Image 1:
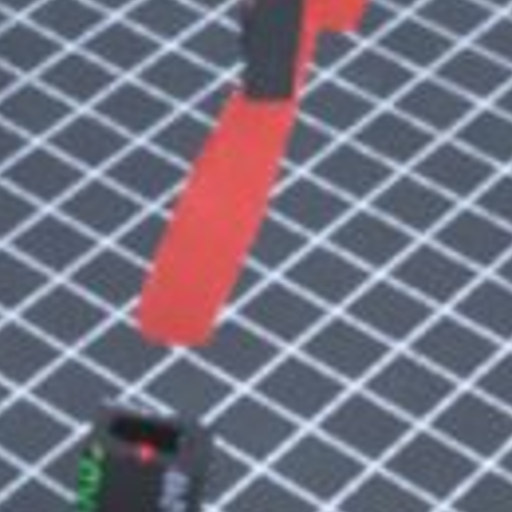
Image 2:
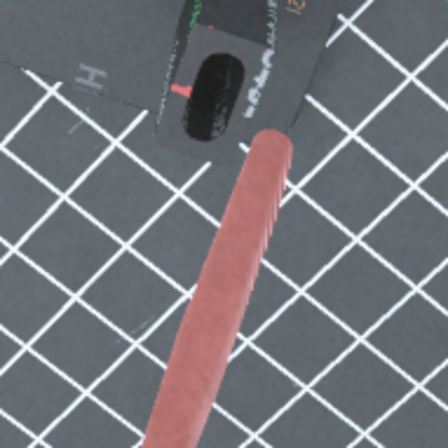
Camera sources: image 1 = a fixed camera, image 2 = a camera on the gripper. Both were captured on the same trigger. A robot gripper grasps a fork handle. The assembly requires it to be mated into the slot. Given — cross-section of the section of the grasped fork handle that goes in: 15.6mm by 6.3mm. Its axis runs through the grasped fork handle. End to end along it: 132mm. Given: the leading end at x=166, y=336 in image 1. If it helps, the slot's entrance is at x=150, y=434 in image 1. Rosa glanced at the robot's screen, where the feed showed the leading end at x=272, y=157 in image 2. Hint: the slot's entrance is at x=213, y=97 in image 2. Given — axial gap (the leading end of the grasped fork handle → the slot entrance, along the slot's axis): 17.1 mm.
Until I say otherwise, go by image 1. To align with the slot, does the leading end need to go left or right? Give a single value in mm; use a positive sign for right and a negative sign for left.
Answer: -0.5
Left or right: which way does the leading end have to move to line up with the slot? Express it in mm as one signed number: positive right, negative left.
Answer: -0.5
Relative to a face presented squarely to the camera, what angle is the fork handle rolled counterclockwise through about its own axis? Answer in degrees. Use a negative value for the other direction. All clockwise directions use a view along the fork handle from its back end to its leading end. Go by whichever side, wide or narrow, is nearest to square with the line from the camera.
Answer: 9
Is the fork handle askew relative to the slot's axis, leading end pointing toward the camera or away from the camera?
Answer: Away
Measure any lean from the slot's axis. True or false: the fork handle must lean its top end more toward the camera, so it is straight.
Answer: False
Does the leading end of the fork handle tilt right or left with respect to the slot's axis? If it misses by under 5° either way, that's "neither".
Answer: Left
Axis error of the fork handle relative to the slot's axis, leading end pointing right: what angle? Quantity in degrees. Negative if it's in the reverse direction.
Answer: -9
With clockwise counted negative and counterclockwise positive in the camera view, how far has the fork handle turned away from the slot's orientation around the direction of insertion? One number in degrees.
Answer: +8°
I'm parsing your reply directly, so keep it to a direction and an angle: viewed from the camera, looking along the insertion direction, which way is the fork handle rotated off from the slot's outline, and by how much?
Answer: counterclockwise 8°
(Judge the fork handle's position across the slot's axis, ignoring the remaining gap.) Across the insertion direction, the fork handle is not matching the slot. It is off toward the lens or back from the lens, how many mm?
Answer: Back from the lens, 10.4 mm.
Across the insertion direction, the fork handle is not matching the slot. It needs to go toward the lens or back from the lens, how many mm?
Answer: Toward the lens, 10.4 mm.
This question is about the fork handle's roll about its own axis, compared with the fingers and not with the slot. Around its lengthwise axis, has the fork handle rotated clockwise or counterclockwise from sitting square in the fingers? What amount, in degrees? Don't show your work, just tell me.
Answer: Clockwise, 6°
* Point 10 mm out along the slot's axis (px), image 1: x=155, y=398
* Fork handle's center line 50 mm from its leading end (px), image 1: x=232, y=177
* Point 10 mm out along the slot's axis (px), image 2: x=209, y=123
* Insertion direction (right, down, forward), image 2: [0.07, -0.32, 0.94]
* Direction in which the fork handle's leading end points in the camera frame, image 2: [0.25, -0.43, 0.87]
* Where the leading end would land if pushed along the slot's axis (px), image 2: x=274, y=110
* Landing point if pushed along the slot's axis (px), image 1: x=157, y=399
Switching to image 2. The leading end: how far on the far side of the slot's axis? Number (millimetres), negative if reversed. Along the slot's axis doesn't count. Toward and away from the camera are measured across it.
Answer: 1.4
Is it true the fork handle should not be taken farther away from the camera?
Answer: Yes
